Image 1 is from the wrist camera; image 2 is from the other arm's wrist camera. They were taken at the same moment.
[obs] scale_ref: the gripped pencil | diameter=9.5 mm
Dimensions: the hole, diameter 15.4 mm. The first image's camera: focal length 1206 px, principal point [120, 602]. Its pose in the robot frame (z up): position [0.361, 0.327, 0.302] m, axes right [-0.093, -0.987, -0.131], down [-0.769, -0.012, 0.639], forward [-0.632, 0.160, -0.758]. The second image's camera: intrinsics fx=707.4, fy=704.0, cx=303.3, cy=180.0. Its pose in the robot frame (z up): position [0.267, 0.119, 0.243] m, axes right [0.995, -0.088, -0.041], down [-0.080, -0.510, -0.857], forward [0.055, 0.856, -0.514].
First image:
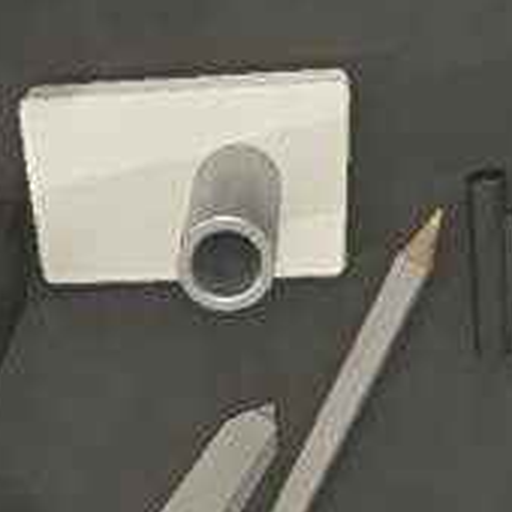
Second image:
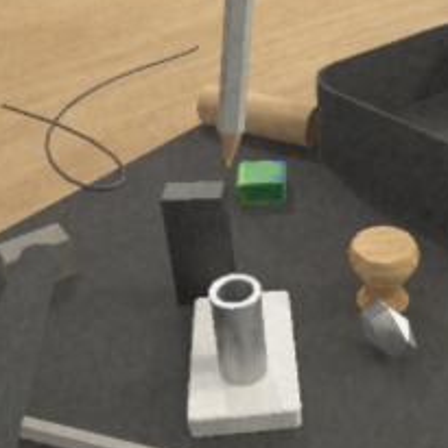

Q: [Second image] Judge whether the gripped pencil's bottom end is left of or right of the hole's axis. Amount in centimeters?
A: 0.3 cm right
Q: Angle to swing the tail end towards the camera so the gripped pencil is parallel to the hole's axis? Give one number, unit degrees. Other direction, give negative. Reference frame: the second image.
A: 11
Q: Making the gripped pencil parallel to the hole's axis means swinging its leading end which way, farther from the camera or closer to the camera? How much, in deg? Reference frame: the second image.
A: 11 degrees farther
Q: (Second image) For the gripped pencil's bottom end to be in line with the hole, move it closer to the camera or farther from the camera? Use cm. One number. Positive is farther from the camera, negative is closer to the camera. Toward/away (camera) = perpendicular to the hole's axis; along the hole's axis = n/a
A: 1.2
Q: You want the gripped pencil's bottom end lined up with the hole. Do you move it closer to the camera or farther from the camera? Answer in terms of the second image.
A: farther
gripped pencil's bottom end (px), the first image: [271, 407]
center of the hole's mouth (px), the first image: [225, 265]
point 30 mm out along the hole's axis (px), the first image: [216, 331]
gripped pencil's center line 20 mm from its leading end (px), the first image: [240, 454]
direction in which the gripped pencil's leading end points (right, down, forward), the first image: [0.34, -0.50, 0.80]
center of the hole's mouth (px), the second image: [234, 290]
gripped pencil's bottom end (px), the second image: [228, 167]
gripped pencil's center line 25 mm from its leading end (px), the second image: [232, 97]
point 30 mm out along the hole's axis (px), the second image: [227, 230]
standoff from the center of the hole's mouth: 6.5 cm
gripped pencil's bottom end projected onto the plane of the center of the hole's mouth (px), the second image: [243, 309]
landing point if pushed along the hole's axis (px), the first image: [282, 248]
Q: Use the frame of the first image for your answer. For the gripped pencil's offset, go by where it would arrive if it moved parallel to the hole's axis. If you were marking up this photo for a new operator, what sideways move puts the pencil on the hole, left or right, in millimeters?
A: Left, 11 mm
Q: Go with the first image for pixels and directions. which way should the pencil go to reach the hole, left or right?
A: left
